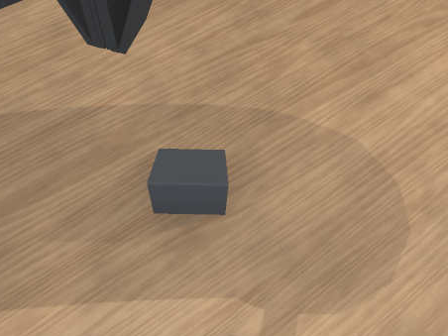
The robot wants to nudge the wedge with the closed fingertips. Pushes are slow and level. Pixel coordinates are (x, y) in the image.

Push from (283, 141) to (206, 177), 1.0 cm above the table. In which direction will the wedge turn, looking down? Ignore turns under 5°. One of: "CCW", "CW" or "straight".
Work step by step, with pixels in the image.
In the image, it goes mostly left.
The center of mass is at (189, 180).
The push's line passes through the center of mass.
Pushing left, through the center of mass, slides it with almost no turn.
Answer: straight
